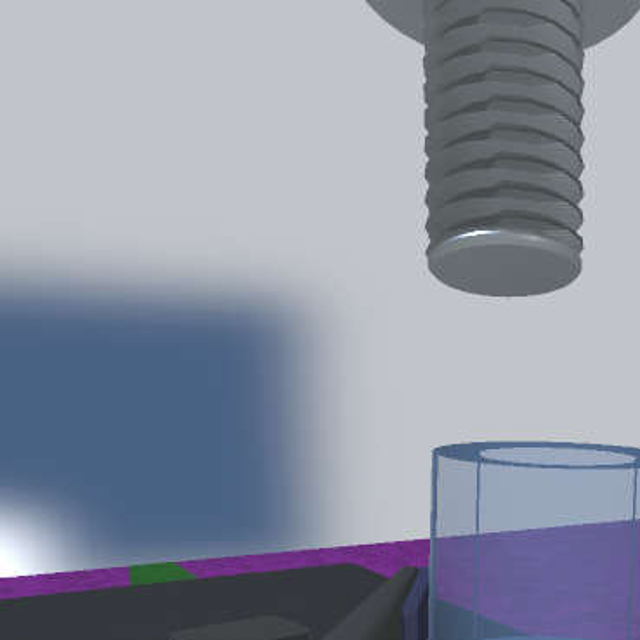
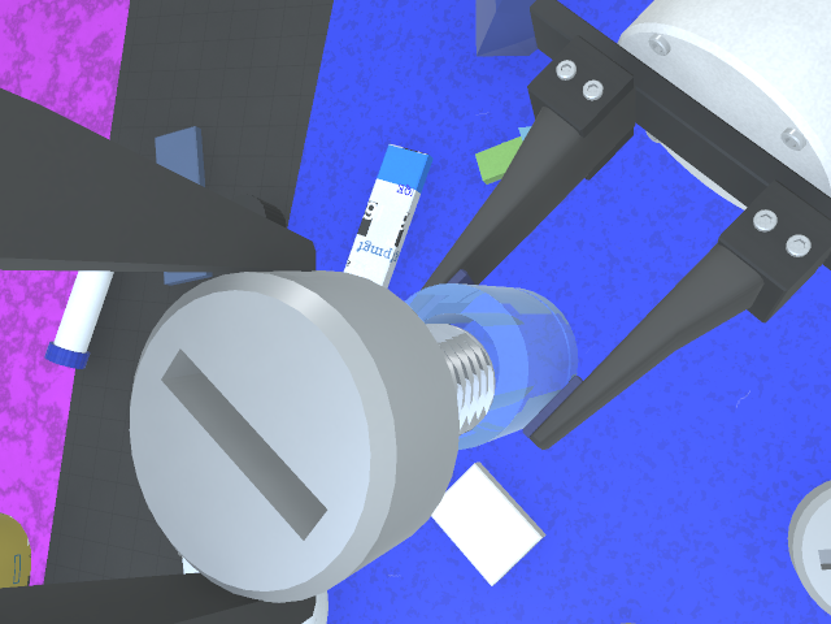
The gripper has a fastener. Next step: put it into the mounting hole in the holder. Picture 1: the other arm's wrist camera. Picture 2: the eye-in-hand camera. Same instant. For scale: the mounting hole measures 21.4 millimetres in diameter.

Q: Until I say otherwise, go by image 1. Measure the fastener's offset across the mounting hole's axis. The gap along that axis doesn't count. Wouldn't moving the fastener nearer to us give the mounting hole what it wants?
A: No
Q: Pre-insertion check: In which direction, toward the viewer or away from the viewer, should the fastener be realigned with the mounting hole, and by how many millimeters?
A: Away from the viewer, 5.3 mm
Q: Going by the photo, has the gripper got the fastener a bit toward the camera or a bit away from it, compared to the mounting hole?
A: A bit toward the camera, 5.3 mm.
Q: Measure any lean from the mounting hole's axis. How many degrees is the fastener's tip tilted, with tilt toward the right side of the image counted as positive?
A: 2°
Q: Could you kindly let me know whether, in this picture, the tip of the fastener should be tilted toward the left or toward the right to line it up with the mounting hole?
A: The tip should be tilted toward the left.
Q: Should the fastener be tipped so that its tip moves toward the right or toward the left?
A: Its tip should move toward the left.
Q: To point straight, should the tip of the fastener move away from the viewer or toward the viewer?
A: away
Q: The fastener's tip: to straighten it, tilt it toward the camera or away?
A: Away, by 2°.
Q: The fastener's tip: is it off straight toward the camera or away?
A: Toward, by 2°.
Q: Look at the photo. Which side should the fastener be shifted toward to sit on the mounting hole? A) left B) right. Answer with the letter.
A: B
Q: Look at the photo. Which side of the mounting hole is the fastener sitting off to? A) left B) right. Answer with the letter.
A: A
